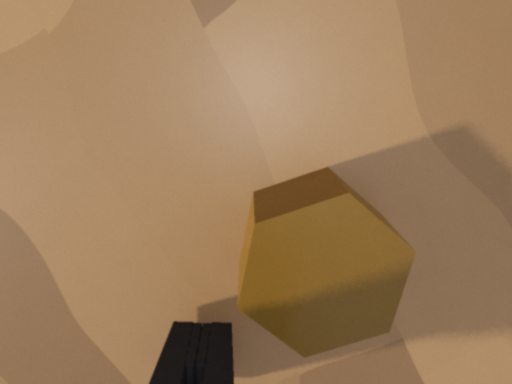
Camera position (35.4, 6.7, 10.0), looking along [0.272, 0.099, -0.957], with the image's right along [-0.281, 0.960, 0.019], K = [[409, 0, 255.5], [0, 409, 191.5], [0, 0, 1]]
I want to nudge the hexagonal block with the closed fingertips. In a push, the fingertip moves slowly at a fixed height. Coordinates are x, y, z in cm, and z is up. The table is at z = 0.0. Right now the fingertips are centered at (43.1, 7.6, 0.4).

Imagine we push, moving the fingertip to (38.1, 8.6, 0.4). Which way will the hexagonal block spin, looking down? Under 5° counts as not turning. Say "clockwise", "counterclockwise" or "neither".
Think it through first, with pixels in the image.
The push goes from (202, 358) to (289, 203).
In the image, it goes mostly up.
The center of mass is at (316, 257). Projected to the push's height, it's at (312, 245).
The push's line passes left of the center of mass.
Pushing up, left of the center of mass, turns it clockwise.
Answer: clockwise

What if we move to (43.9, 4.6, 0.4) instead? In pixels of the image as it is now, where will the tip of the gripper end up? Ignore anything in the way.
(89, 355)

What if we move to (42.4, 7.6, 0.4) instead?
(209, 336)
